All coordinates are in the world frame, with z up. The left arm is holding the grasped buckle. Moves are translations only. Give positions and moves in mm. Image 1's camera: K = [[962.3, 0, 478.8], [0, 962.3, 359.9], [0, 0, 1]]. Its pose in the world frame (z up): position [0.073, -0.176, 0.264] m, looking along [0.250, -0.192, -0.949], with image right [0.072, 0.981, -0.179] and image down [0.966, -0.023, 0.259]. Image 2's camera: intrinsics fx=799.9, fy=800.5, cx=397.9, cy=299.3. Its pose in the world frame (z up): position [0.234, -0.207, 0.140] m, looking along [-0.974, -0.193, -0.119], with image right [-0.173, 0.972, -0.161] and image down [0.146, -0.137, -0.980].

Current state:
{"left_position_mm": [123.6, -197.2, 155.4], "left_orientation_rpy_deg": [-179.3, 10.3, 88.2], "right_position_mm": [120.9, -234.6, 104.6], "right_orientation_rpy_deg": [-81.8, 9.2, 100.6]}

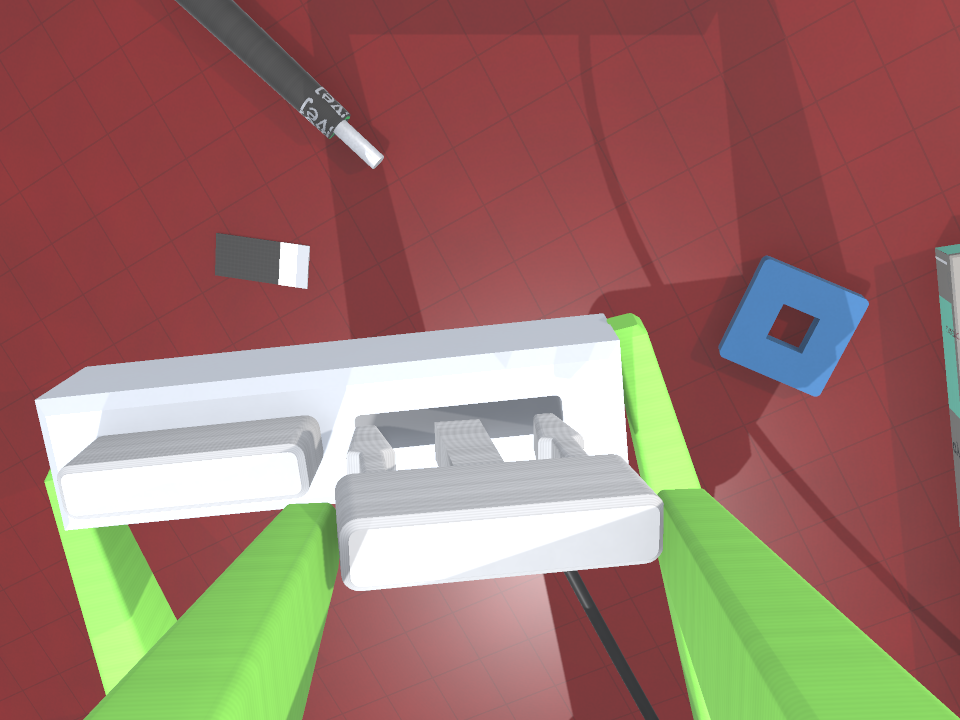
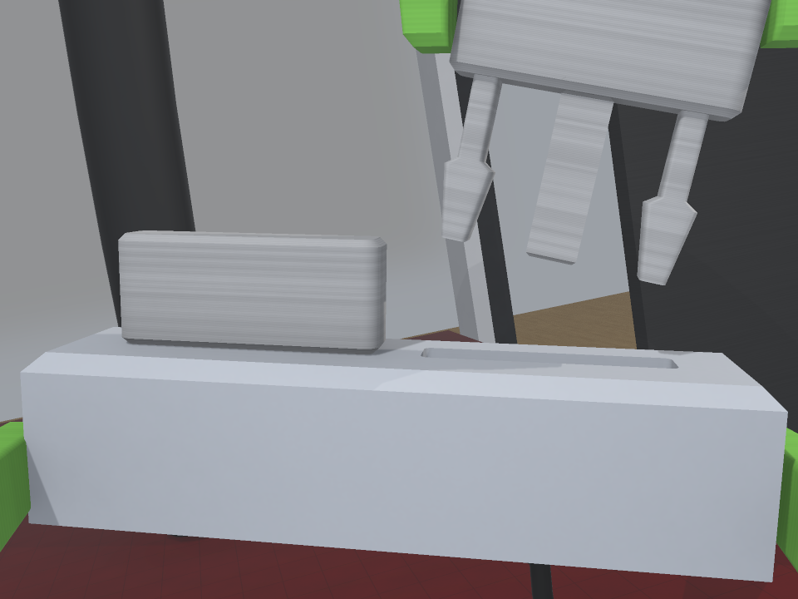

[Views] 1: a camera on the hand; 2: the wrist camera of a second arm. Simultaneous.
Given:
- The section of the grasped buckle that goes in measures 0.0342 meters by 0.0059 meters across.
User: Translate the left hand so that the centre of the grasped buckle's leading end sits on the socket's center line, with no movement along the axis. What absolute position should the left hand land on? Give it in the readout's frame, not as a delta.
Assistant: [125.8, -197.3, 155.4]

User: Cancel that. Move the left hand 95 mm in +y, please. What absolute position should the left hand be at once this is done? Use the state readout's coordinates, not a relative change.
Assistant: [123.6, -102.2, 155.4]
